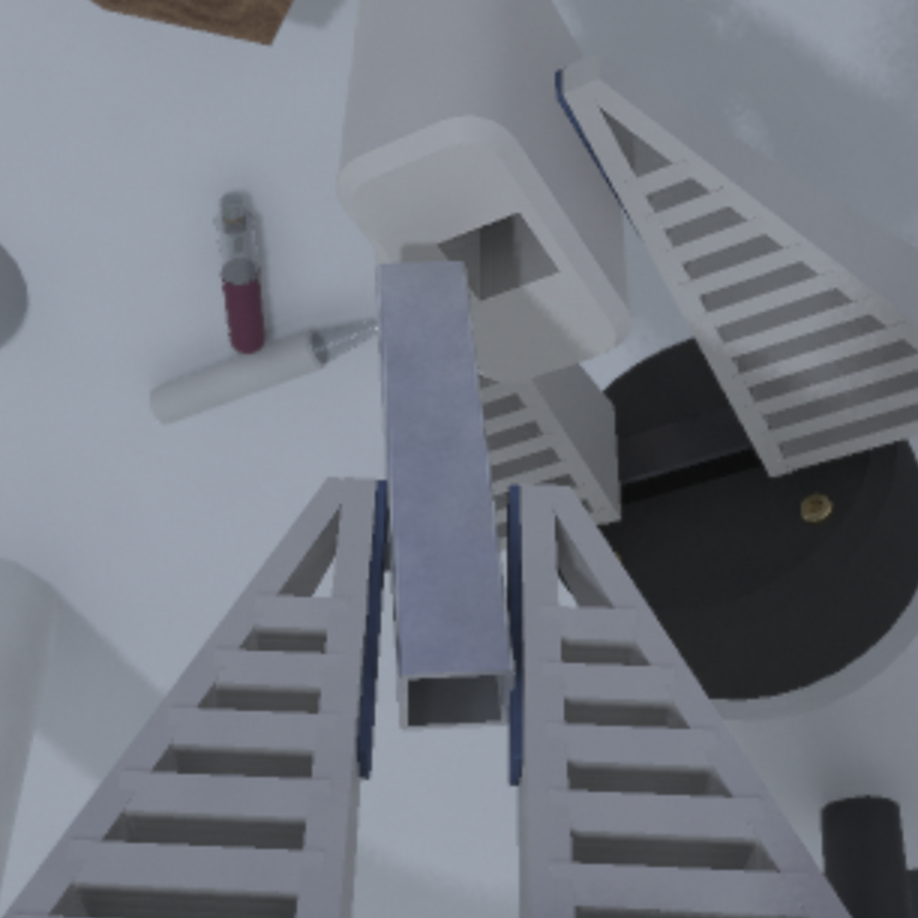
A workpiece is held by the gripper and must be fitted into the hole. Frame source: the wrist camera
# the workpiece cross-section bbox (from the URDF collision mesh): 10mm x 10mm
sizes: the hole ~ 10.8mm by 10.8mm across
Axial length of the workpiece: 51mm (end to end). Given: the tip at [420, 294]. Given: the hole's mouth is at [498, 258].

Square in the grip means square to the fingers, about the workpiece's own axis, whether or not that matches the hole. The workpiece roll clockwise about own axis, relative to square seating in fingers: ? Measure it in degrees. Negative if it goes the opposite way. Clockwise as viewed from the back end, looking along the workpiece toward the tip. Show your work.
Across its tip, its midline runs from [376, 295] to [464, 292]
Square in the fingers, that would run from [376, 295] to [464, 292]
So it's rolled about 0°
Final answer: 0
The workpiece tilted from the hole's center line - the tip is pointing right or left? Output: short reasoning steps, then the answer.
Tip at [420, 294]
50 mm back along its center line: [455, 694]
If it were straight, that would be at [398, 697]
The difference has a component of 56.7 px right
At about 11.33 px/mm, that's 56.7 / 11.33 = 5.0 mm
Its back end leans asin(5.0 / 50) = 6° that way, so its tip points left
Final answer: left
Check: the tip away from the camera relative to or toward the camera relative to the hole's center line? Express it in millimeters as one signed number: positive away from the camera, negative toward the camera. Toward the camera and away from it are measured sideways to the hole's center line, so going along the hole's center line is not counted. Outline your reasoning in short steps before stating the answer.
Tip at [420, 294], hole at [498, 258]
Gap along the axis ≈ 7.5 mm
Pushed straight in, it lands at [422, 248]
Its miss has a component of 8.4 px toward the camera
Scale that way ≈ 6.17 px/mm
Offset = 8.4 / 6.17 = 1.4 mm
Final answer: -1.4
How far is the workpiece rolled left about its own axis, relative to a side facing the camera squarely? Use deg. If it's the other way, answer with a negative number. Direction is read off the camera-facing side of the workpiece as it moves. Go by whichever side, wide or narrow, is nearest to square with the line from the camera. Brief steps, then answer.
Across its tip, its midline runs from [376, 295] to [464, 292]
Square to the camera, that would run from [376, 297] to [464, 290]
So it's rolled about 4° right
Final answer: -4
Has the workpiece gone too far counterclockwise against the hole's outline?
No
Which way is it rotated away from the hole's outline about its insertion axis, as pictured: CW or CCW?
CW
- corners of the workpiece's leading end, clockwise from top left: [375, 263], [465, 260], [463, 322], [377, 326]
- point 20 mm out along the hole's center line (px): [498, 387]
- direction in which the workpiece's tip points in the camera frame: [-0.05, -0.72, 0.69]
